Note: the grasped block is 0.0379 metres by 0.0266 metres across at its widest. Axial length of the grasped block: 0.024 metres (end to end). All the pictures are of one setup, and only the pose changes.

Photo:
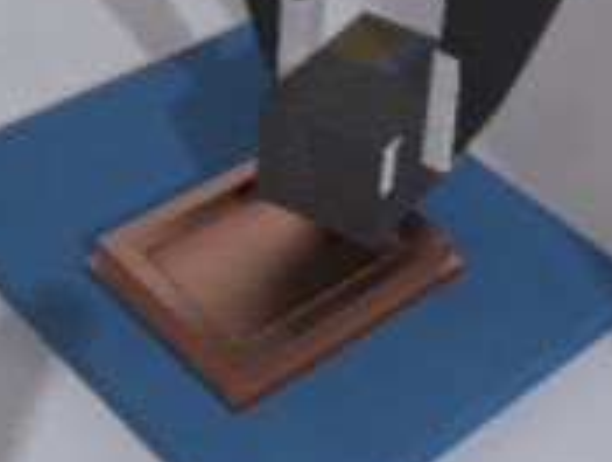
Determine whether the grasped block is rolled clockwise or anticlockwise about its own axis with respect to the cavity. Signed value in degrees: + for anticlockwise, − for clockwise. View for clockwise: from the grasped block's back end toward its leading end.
+17
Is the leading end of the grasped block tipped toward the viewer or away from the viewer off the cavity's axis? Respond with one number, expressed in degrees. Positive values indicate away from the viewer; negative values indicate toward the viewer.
-3
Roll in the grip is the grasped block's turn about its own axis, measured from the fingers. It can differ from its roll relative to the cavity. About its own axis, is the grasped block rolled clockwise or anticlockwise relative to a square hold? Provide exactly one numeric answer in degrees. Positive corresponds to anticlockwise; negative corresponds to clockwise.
0
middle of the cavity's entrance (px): (278, 239)
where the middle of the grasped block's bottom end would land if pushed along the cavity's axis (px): (361, 199)
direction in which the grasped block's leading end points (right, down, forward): [-0.11, 0.78, 0.62]
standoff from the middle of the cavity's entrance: 6.7 mm

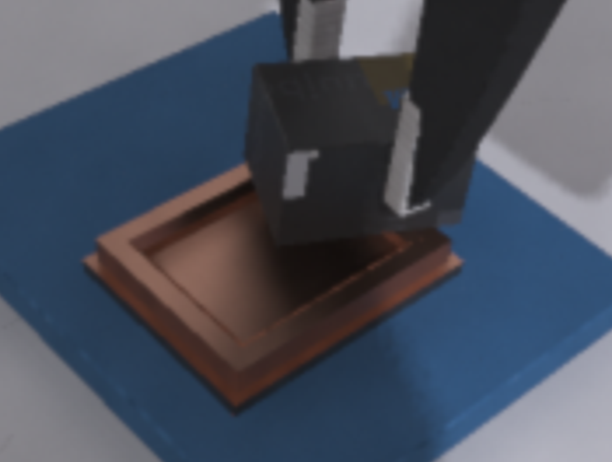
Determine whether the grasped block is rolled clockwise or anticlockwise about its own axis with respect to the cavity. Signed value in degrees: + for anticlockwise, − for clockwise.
-25
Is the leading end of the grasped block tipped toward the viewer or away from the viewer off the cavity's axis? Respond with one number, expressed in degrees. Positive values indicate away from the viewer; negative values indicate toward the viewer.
0
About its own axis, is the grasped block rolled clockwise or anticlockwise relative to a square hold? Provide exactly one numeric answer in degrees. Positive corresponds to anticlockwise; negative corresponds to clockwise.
-17
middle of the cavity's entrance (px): (278, 239)
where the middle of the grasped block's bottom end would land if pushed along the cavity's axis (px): (350, 196)
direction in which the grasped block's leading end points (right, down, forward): [-0.17, 0.74, 0.65]
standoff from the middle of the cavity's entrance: 1.3 mm
